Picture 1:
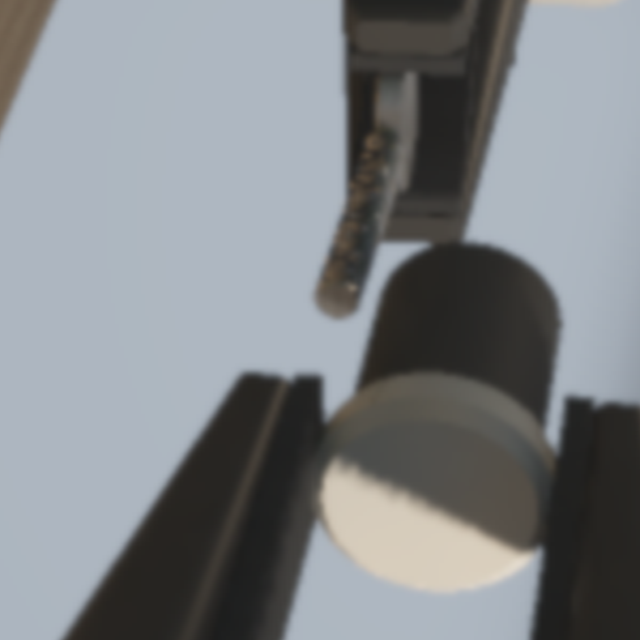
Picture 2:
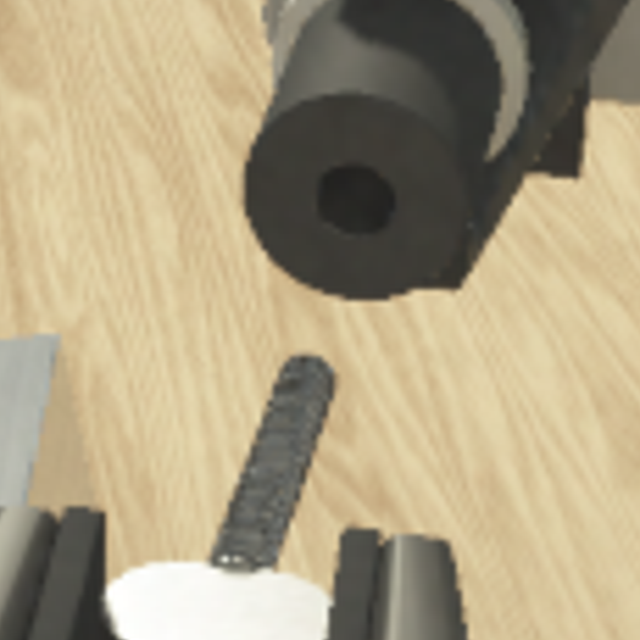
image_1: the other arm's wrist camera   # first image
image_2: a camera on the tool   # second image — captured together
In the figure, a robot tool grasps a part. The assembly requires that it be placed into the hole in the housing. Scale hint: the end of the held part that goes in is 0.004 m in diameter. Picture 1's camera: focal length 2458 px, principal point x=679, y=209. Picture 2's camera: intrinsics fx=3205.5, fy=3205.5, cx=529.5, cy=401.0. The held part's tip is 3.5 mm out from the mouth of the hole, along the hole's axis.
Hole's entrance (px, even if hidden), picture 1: x=470, y=316
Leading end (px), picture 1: x=336, y=301
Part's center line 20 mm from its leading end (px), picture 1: x=377, y=176
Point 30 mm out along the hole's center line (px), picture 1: x=510, y=127
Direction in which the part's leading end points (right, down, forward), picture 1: [-0.06, 0.52, -0.85]
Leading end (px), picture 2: x=308, y=378
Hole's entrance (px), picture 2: x=355, y=201
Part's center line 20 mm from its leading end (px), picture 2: x=251, y=537
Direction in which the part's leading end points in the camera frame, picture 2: [0.11, -0.48, 0.87]
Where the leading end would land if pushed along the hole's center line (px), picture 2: x=317, y=352
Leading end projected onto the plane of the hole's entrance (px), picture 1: x=329, y=325

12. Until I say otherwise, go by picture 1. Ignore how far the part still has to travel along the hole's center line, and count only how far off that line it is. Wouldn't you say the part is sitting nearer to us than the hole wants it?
No

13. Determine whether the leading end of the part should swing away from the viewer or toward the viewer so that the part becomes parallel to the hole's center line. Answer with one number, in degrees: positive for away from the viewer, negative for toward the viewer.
0

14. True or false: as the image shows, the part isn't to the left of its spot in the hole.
False

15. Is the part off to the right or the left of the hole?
It's off to the left.

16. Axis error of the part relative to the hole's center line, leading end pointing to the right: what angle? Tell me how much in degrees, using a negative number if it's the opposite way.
-1
